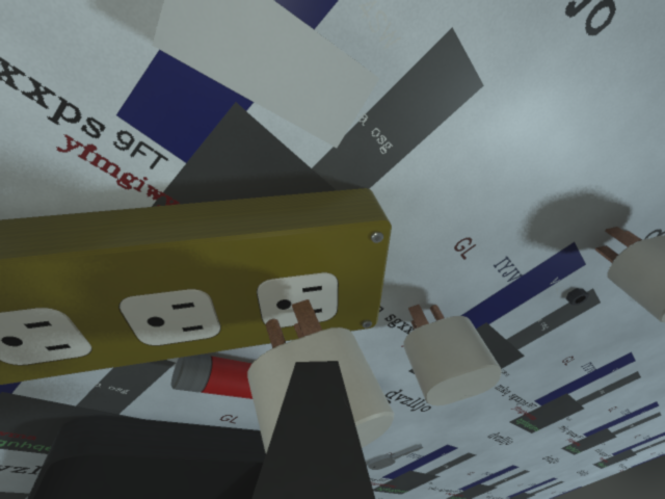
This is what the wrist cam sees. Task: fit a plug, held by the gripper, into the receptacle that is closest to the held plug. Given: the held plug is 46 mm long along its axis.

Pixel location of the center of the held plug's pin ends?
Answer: (287, 316)
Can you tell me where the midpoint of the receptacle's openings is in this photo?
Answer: (299, 302)
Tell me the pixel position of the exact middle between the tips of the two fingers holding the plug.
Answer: (319, 397)
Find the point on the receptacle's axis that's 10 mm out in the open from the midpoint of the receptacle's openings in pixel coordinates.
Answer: (302, 323)
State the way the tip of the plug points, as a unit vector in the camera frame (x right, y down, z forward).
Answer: [-0.39, -0.65, 0.65]
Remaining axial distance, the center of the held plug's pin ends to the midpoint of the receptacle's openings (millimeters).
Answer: 6.4 mm
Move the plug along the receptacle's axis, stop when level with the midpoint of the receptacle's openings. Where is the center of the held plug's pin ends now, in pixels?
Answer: (286, 303)
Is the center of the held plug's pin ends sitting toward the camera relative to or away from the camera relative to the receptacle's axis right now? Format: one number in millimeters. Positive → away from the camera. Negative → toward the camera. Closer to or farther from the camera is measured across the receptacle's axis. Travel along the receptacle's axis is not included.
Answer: -0.4
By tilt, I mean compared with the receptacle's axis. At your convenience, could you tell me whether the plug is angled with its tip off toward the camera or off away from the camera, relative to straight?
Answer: Toward
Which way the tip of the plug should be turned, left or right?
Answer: It should be turned to the right.
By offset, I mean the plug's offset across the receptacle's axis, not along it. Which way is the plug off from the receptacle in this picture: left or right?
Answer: left
